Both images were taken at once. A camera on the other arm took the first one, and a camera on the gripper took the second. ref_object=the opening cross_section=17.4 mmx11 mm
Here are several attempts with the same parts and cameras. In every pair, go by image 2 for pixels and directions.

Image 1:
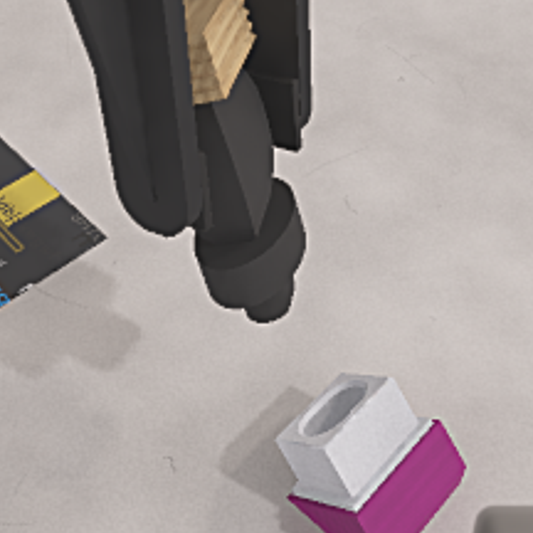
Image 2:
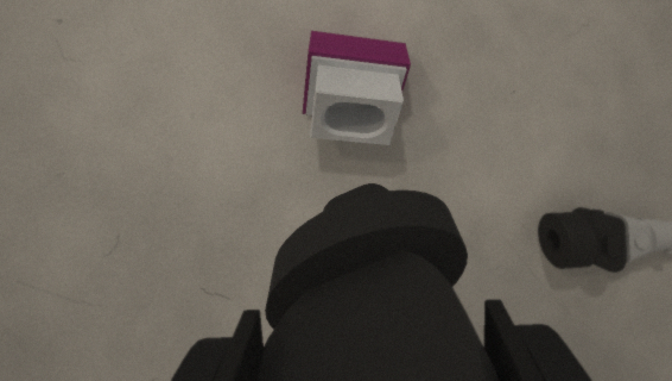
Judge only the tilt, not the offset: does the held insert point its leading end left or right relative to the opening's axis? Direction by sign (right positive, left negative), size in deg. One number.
-2
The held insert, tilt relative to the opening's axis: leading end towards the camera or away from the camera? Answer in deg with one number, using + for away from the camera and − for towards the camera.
18
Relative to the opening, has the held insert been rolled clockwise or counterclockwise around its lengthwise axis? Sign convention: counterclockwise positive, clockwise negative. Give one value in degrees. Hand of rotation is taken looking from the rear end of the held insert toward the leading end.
34
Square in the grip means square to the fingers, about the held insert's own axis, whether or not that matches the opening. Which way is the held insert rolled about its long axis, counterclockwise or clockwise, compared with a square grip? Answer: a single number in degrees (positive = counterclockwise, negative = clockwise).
22
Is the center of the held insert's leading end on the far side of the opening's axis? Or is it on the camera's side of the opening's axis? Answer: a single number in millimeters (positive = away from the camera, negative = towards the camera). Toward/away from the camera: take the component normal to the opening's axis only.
0.0
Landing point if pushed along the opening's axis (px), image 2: (355, 120)
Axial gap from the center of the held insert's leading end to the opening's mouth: 28.1 mm

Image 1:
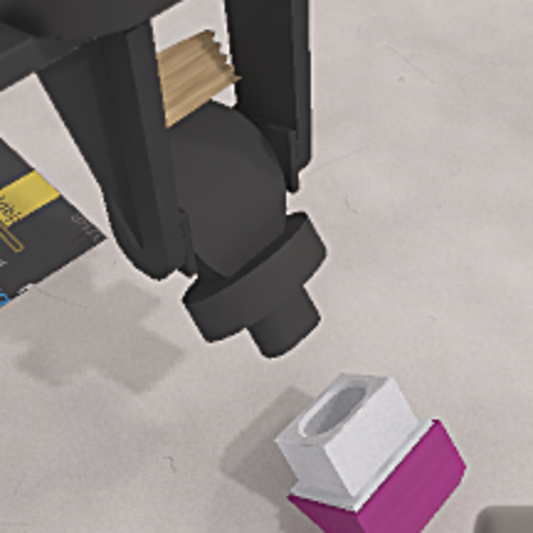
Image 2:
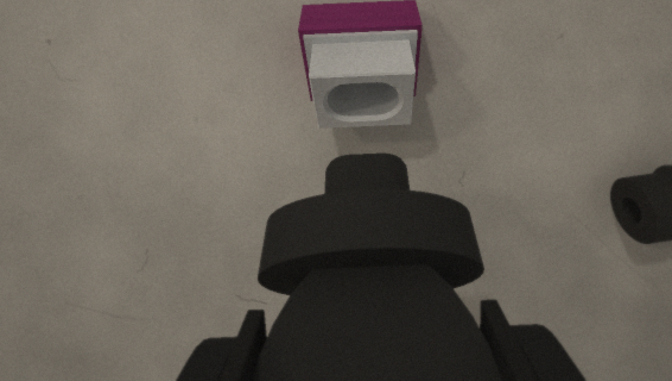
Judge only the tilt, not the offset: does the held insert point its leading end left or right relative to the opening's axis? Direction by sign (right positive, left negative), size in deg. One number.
0
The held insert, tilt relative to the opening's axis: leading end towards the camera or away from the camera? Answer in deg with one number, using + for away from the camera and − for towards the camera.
0
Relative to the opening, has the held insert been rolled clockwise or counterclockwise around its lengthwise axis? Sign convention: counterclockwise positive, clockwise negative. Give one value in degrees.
0
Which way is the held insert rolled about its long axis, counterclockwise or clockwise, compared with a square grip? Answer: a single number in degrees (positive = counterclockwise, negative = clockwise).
0
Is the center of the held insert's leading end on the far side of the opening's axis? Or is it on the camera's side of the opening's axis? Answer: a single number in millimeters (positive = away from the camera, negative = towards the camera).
0.0
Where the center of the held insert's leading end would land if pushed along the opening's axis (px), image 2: (363, 102)
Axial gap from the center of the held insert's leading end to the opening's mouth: 18.7 mm

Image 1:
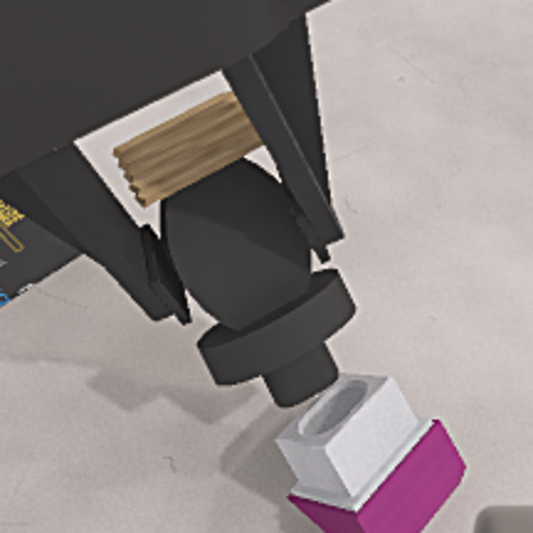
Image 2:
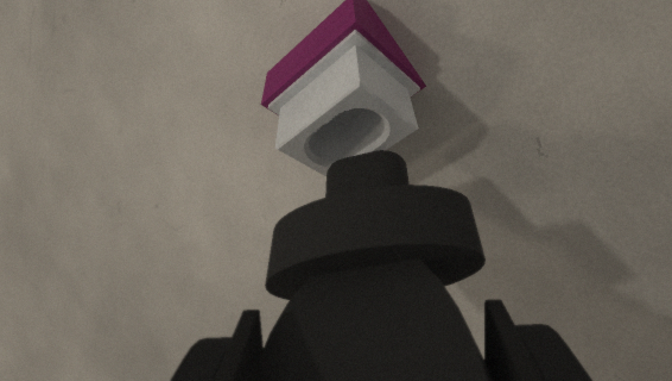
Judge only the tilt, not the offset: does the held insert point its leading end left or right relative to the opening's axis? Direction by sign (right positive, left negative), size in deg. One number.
3
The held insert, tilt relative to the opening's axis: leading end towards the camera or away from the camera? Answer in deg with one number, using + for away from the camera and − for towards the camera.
-3
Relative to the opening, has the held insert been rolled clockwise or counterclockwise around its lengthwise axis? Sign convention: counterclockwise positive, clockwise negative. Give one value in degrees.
-24
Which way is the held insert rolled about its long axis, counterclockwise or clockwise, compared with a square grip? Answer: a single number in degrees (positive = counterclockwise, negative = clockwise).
17
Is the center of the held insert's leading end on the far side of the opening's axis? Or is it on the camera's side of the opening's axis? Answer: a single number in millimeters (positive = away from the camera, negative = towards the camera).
4.1
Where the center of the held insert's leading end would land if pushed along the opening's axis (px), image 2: (364, 151)
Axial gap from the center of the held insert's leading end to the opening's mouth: 4.4 mm

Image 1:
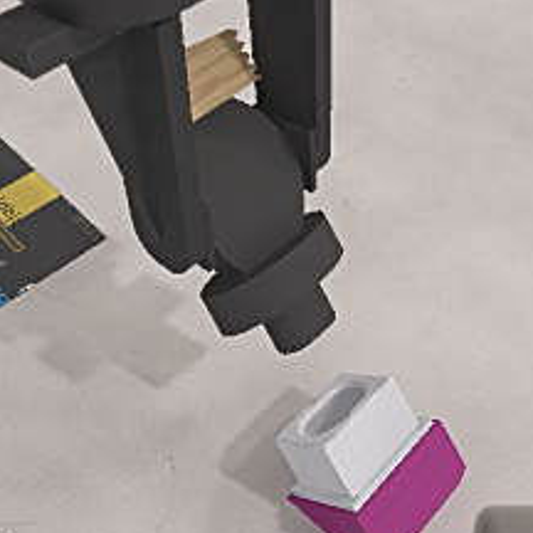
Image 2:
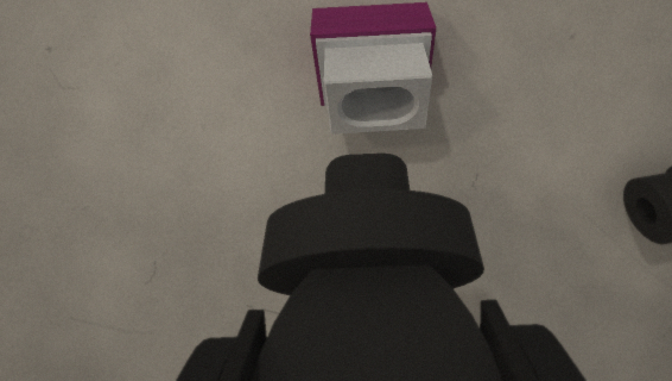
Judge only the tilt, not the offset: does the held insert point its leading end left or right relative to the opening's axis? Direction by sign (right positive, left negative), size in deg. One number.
1
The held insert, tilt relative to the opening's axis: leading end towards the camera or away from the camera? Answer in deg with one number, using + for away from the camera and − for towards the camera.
0
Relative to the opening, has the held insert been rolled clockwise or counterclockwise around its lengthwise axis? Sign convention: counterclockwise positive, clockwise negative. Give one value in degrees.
0
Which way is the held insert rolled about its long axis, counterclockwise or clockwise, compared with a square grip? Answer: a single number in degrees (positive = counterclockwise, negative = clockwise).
0
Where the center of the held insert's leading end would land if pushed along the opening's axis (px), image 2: (361, 109)
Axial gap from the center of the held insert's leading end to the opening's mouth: 16.7 mm

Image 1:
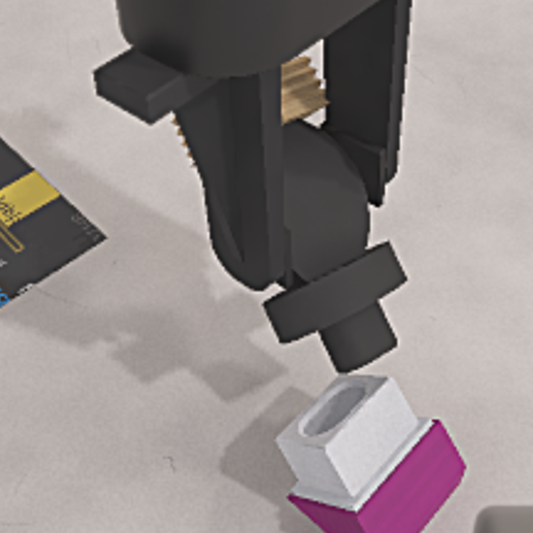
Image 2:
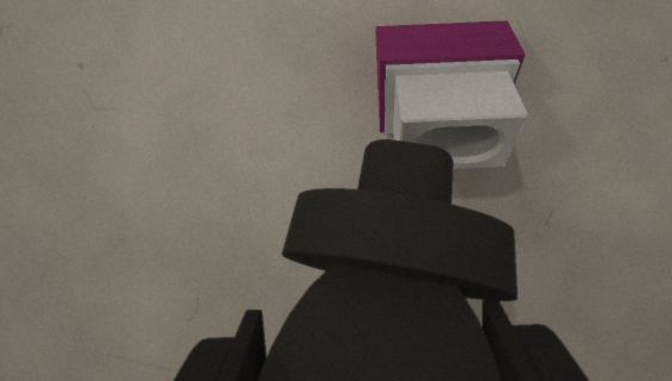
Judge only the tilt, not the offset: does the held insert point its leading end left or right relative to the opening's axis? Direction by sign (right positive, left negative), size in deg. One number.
14
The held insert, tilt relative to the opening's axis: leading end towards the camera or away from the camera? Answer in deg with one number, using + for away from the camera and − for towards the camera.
-7
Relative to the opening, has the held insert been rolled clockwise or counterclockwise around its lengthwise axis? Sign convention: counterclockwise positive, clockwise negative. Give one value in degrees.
0
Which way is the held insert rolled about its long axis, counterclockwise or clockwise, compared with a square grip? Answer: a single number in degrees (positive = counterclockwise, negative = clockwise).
1
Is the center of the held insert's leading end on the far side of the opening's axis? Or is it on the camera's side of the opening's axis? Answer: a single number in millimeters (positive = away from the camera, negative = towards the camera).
-7.6
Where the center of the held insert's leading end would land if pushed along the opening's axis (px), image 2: (405, 132)
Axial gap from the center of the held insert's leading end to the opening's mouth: 5.0 mm
